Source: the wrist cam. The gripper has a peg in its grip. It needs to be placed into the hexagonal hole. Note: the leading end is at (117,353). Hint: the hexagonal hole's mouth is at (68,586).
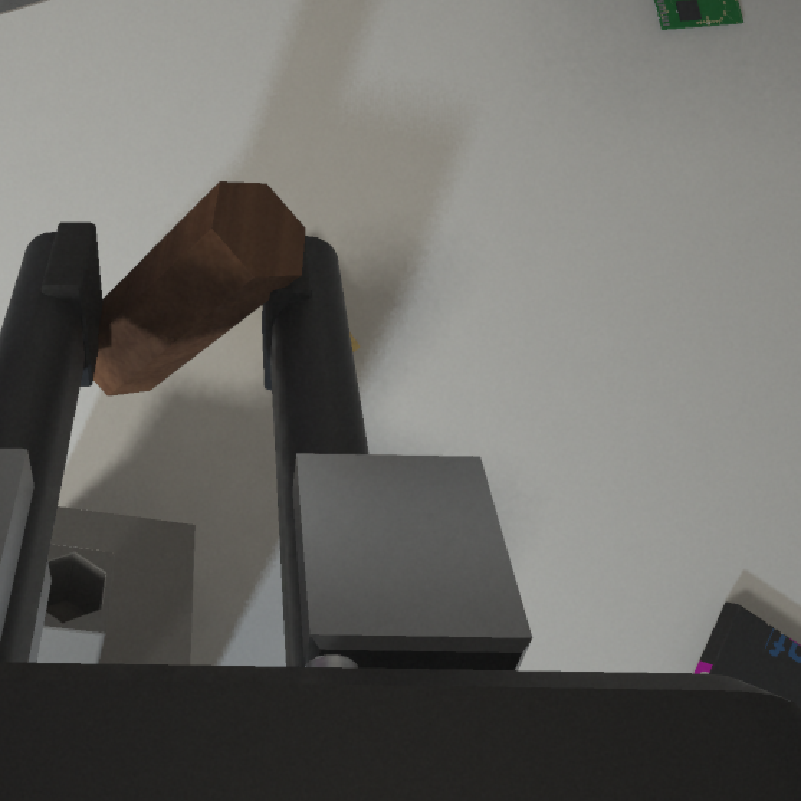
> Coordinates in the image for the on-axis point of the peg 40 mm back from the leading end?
(236,249)
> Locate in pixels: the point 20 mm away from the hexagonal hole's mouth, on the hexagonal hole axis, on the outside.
(77,532)
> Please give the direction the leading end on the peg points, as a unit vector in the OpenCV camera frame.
[-0.54, 0.44, 0.72]
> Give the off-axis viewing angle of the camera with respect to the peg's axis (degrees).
37 degrees
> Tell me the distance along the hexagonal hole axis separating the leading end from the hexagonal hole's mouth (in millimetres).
73.3 mm
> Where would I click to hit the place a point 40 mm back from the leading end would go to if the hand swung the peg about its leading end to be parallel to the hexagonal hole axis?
(150,165)
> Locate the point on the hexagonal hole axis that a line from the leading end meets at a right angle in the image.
(107,352)
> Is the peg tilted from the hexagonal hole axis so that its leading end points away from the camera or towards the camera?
Away
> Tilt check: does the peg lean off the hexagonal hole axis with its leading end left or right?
Left
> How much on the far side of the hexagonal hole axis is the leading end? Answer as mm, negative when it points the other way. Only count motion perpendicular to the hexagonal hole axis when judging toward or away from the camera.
0.2
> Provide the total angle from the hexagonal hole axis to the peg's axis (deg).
29 degrees
